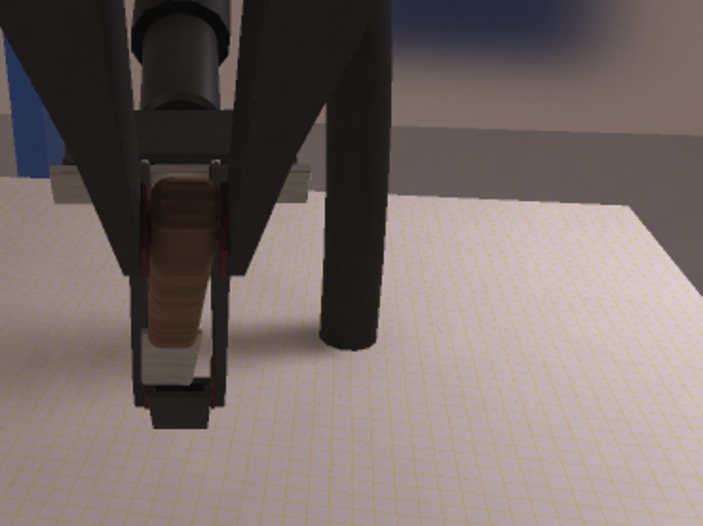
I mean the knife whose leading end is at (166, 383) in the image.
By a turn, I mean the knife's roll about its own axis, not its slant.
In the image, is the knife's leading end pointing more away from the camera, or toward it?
away

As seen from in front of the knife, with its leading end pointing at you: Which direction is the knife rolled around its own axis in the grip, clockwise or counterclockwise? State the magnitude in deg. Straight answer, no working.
0°
